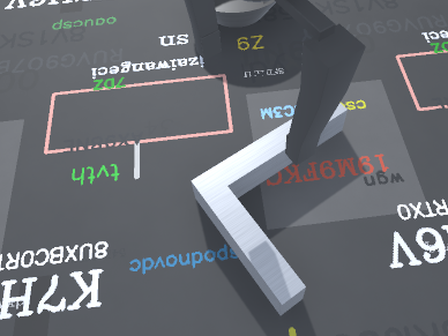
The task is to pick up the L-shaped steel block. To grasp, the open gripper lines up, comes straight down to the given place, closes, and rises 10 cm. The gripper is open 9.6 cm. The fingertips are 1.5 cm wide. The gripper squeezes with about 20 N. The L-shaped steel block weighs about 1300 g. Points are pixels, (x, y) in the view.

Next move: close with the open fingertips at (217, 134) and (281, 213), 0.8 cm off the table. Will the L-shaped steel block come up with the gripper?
Yes
